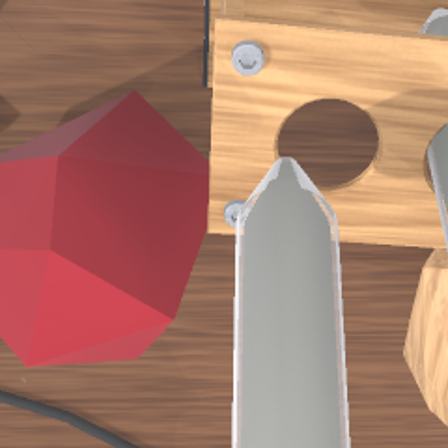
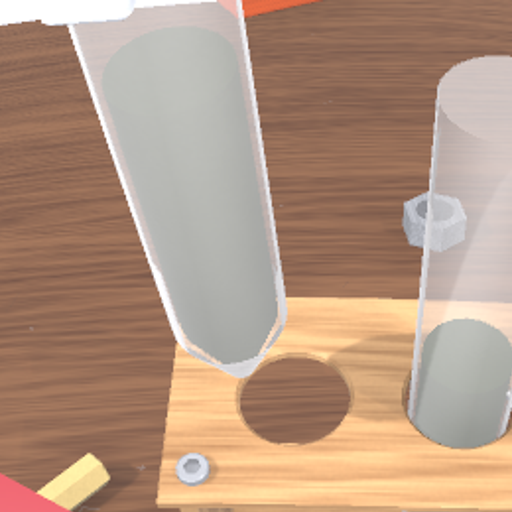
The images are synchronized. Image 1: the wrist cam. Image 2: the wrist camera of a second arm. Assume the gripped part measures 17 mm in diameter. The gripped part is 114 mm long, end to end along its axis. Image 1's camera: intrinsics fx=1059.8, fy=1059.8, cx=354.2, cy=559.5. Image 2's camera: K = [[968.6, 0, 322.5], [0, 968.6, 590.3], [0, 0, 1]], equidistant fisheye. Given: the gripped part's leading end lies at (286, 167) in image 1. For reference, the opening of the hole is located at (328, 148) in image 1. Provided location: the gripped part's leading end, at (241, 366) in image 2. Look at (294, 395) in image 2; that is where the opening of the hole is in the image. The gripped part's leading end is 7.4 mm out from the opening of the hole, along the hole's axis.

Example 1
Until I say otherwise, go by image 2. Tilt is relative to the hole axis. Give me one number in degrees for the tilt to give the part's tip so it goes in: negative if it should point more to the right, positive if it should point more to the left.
+2.2°
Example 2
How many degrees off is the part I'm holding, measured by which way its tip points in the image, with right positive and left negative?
2.2°
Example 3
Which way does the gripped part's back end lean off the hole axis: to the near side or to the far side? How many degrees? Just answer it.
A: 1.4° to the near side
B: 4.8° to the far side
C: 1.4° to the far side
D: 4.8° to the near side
D
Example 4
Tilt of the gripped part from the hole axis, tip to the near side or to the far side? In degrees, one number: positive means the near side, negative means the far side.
-4.8
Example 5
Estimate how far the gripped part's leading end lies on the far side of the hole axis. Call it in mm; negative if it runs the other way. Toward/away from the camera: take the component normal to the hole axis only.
1.8
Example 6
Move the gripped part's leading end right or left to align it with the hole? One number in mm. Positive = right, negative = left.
7.8
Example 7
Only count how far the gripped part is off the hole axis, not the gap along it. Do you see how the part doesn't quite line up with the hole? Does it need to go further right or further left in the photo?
It needs to go further right.
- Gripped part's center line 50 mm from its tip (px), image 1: (290, 389)
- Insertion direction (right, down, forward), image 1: [-0.08, -0.81, 0.58]
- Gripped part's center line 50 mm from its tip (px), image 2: (189, 153)
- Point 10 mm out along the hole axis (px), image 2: (291, 359)
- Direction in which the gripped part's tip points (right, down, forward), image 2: [0.05, 0.29, 0.96]
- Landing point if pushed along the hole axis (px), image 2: (246, 392)
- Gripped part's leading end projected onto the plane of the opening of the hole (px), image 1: (284, 142)
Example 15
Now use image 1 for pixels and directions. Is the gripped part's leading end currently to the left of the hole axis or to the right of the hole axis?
Left
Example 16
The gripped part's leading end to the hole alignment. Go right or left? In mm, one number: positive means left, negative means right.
-7.8
